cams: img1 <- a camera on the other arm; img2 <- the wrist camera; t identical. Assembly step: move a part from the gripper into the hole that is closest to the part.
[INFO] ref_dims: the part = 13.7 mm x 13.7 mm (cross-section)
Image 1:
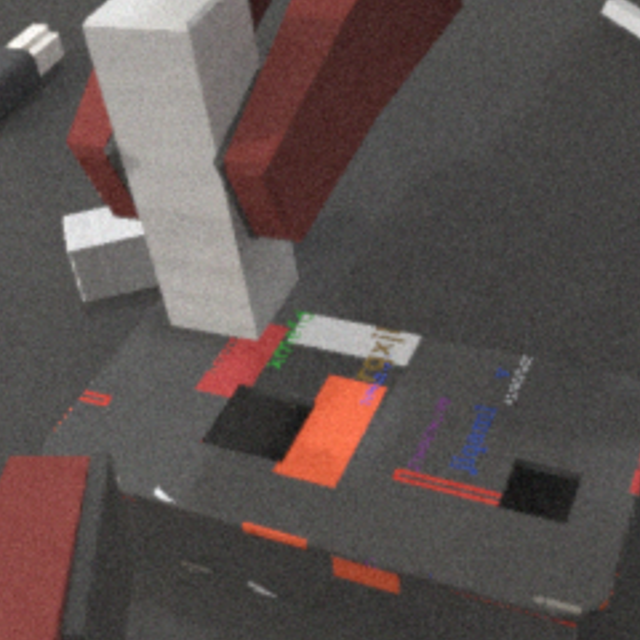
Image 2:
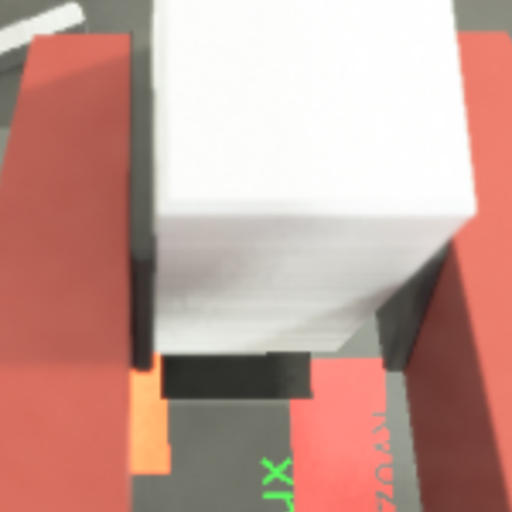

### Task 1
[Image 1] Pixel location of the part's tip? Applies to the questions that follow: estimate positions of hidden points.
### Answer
[236, 305]
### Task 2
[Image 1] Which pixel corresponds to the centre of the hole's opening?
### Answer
[260, 421]
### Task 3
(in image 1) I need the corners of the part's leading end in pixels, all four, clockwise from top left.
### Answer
[217, 273], [293, 284], [256, 340], [177, 326]
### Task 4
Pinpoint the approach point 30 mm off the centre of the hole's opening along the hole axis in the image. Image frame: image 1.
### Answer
[232, 270]
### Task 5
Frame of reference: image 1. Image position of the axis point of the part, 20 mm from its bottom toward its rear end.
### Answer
[207, 184]
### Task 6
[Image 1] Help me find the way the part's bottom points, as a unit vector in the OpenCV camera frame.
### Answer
[0.15, 0.70, 0.70]
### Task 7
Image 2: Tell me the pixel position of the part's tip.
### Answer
[240, 263]
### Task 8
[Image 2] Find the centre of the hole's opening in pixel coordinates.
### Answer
[234, 321]
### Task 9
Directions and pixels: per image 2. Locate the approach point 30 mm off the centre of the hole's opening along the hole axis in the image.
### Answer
[243, 260]
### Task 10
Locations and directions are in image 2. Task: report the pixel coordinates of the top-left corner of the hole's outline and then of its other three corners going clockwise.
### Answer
[159, 247], [305, 246], [313, 398], [160, 399]
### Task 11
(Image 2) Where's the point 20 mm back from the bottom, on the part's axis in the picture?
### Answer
[261, 198]
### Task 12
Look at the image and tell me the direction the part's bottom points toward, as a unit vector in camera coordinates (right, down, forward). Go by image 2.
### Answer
[0.01, 0.40, 0.92]
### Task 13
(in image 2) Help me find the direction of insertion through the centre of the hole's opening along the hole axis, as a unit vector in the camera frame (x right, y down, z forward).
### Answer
[0.05, 0.39, 0.92]
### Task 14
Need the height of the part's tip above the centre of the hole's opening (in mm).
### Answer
25
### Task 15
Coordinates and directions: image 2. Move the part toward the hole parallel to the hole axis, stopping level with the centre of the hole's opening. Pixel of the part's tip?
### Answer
[233, 312]
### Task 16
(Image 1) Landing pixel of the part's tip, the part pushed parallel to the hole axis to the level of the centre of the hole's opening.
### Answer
[258, 425]
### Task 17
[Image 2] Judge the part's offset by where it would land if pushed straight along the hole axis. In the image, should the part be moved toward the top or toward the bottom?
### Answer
Bottom
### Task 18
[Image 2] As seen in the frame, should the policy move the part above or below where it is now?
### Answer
Below
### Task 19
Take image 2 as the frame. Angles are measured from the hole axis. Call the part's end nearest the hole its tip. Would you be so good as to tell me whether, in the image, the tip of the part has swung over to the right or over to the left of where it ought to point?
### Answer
It has swung 2° over to the left.
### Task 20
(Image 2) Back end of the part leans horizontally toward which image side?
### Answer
Right
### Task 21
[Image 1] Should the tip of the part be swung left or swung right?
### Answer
It should be swung left.
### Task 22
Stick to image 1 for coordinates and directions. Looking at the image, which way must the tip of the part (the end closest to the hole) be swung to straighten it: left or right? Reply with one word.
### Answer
left
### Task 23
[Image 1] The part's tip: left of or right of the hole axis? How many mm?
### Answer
0 mm
